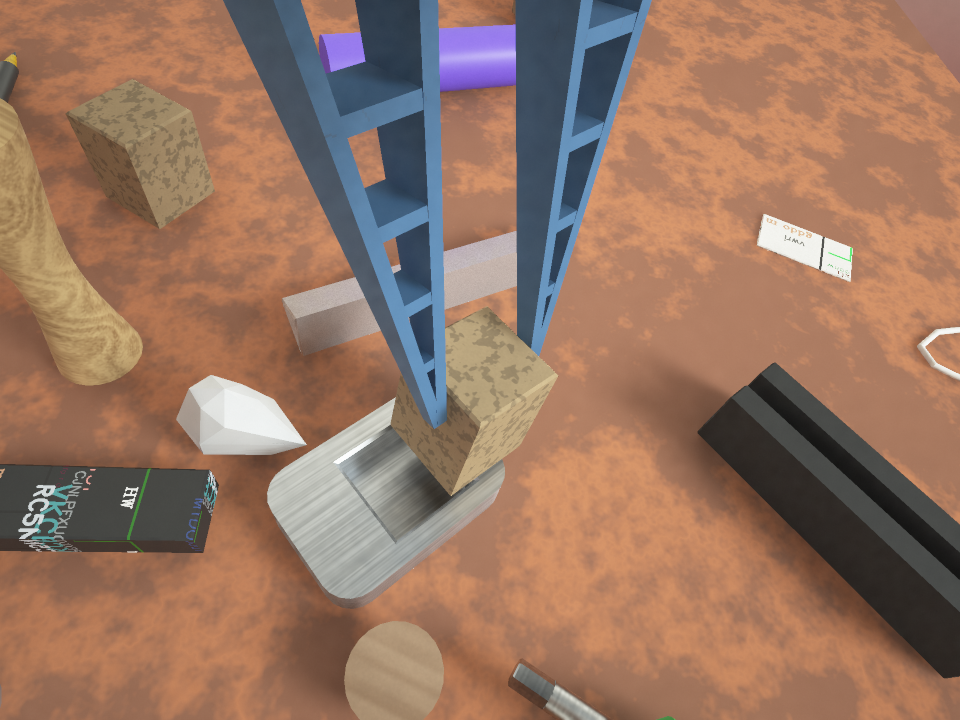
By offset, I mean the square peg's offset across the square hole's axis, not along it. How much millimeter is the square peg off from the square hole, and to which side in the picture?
12.4 mm to the right
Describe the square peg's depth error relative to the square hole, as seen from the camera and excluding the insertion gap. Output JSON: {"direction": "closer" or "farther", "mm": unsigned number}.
{"direction": "farther", "mm": 12.2}
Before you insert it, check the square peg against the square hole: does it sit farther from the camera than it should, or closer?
Farther
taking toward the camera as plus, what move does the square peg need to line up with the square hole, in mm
+12.2 mm
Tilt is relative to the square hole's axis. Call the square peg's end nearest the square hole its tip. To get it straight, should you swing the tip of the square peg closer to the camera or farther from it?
farther
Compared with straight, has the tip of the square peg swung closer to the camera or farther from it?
closer
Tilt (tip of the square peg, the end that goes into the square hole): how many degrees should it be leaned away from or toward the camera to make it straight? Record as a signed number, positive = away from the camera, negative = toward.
5°
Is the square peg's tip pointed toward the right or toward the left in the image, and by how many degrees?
Toward the left, 4°
